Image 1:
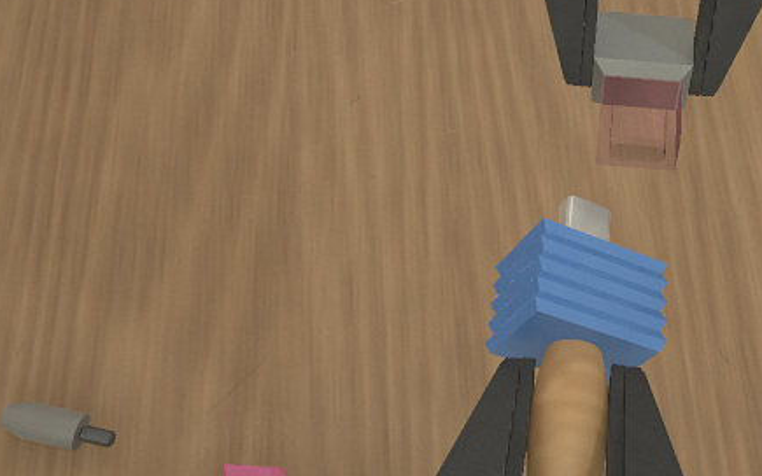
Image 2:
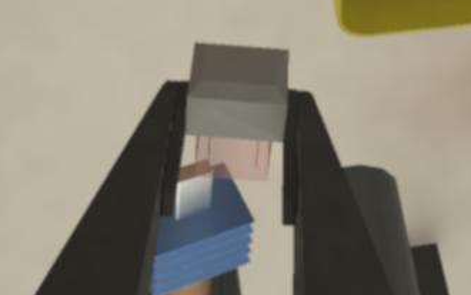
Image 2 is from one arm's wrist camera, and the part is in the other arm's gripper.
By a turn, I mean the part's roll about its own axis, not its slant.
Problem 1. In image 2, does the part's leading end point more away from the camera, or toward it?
Toward
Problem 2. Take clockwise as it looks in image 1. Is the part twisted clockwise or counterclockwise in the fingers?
Clockwise
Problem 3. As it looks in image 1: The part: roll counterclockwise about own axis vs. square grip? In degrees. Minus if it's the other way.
-27
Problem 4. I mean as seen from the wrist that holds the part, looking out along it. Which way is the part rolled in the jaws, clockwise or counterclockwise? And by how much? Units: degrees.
Clockwise, 27°
